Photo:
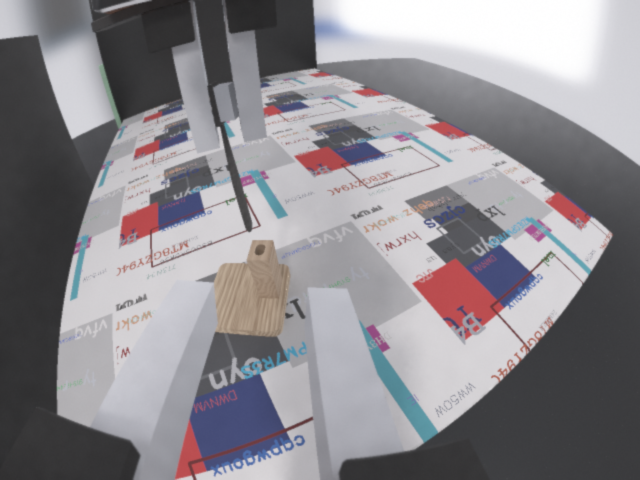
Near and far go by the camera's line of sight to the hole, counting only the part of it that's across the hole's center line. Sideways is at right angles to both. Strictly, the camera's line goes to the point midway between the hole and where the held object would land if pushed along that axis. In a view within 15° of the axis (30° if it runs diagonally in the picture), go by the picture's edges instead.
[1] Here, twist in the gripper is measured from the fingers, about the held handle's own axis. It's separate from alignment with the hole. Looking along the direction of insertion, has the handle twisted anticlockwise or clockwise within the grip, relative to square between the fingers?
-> clockwise

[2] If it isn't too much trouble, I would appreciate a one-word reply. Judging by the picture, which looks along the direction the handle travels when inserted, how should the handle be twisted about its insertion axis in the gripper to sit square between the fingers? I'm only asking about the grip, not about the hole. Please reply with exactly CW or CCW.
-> CCW

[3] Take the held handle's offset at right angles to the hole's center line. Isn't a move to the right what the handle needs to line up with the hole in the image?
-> Yes

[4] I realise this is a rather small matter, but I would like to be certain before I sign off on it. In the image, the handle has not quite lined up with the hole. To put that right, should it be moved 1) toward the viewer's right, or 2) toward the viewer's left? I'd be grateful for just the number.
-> 1

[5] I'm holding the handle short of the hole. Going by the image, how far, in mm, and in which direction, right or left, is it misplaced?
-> 3.2 mm, left

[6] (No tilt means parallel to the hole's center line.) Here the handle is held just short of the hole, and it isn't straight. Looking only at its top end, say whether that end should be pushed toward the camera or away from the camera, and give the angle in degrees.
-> Toward the camera, 2°

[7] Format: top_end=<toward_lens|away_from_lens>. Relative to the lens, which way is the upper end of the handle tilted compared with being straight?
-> top_end=away_from_lens

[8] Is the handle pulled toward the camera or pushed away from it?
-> pulled

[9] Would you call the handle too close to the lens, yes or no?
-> Yes
